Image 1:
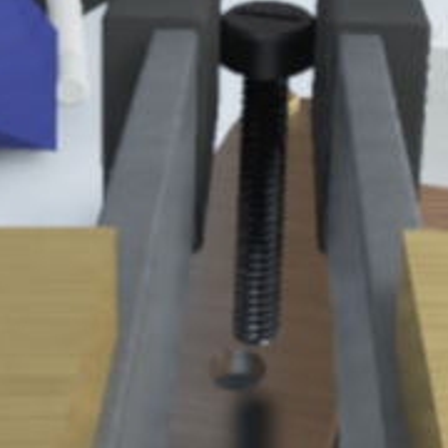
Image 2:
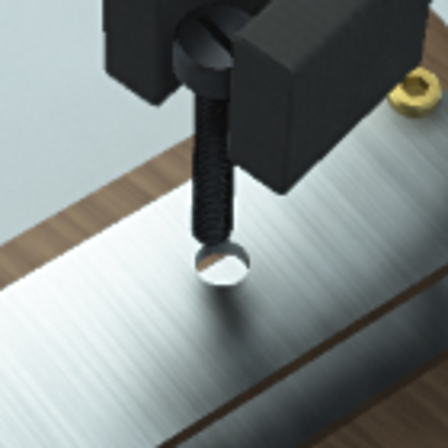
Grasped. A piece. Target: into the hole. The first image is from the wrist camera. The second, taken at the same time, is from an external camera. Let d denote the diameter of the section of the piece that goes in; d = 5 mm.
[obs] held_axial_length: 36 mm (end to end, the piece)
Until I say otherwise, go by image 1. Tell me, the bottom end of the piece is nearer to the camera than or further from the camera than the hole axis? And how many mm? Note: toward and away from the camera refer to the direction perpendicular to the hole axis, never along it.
0 mm

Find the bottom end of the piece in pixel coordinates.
(255, 332)

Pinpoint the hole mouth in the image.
(236, 369)

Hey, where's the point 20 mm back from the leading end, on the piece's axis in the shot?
(262, 161)

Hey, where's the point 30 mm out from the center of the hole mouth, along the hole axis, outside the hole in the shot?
(244, 112)

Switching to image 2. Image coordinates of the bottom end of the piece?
(211, 229)

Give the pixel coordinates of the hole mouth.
(222, 262)

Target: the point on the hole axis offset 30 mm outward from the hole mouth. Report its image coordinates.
(230, 107)

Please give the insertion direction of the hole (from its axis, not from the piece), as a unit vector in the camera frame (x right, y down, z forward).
[-0.06, 0.57, 0.82]

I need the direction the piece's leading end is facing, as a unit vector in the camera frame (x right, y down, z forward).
[-0.06, 0.57, 0.82]

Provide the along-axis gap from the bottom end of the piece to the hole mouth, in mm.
5

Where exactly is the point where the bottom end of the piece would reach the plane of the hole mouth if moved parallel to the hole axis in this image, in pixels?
(210, 252)

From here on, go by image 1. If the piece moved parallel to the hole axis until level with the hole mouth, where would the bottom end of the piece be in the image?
(254, 370)
